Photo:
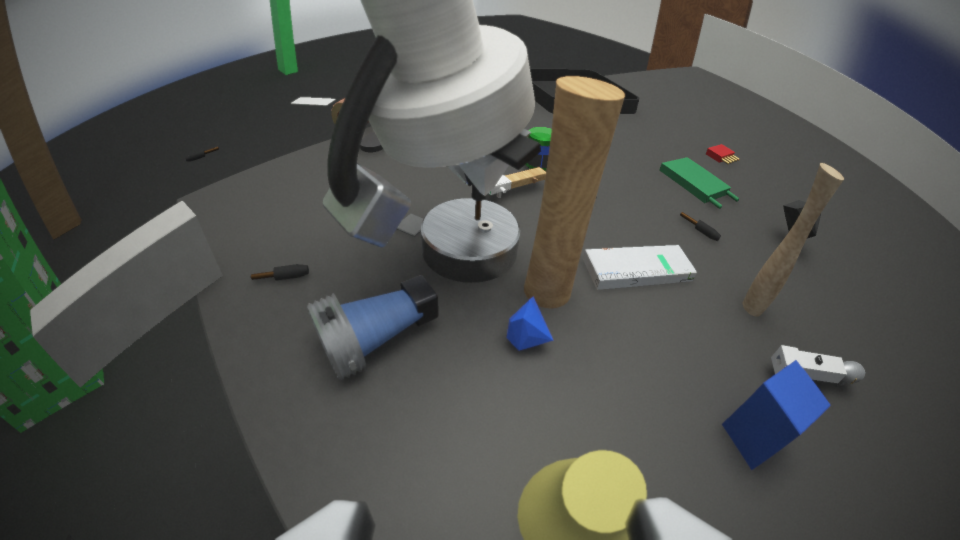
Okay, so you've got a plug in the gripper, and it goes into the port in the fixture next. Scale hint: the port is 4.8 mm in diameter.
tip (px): (477, 219)
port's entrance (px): (485, 224)
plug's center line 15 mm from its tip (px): (478, 200)
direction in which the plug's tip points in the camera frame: [-0.04, 0.71, 0.70]
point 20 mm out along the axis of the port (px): (487, 199)

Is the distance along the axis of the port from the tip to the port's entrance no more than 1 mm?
yes
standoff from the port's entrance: 0 mm
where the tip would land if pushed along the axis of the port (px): (477, 219)

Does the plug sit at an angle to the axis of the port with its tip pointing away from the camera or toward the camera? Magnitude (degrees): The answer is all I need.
1 deg away

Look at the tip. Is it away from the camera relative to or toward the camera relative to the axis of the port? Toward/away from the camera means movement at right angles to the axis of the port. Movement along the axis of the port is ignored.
away

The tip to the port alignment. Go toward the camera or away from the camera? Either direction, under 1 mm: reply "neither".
toward

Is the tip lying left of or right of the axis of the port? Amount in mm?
5 mm left

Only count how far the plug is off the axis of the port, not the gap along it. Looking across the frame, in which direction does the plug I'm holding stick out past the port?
To the left.
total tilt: 1 deg
